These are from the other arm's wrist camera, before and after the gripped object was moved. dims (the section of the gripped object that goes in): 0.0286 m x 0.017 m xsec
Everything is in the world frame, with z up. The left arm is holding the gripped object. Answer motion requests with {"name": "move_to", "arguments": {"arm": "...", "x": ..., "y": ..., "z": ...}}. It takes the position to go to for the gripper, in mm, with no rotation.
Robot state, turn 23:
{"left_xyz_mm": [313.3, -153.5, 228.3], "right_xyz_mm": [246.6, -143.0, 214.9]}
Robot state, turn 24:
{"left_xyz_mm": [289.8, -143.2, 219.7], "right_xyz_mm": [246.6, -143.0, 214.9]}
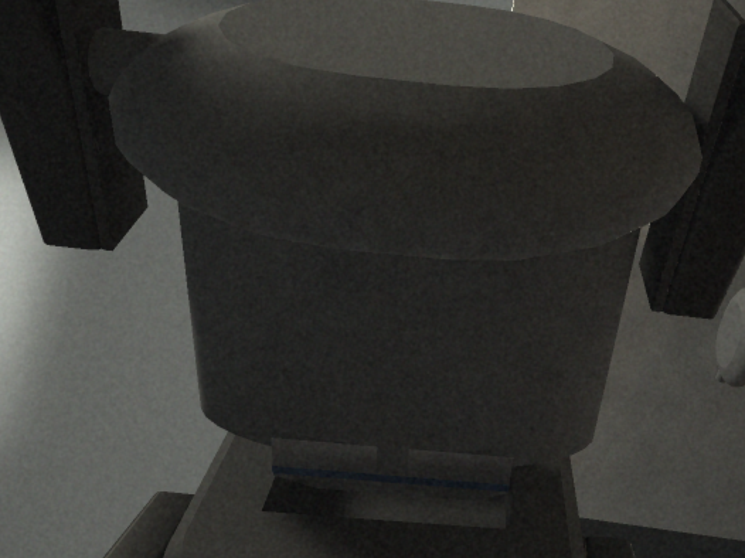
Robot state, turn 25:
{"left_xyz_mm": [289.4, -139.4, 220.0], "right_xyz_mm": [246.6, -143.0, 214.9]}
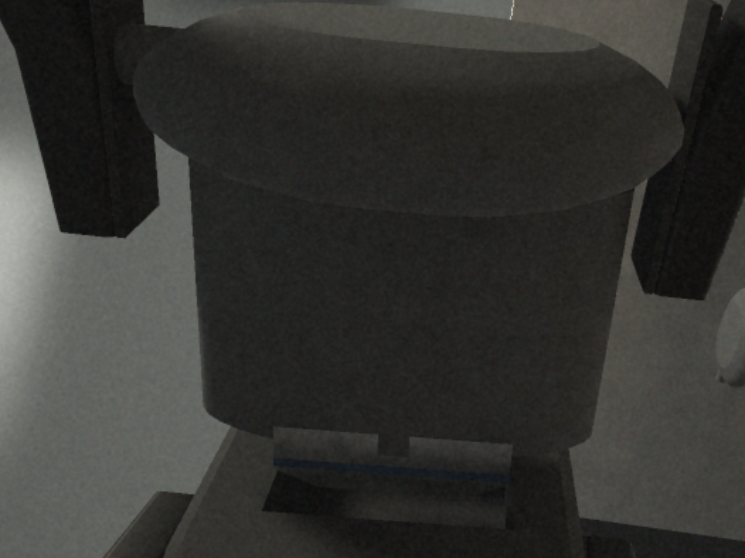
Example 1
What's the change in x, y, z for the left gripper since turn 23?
[-23.9, 14.1, -8.3]
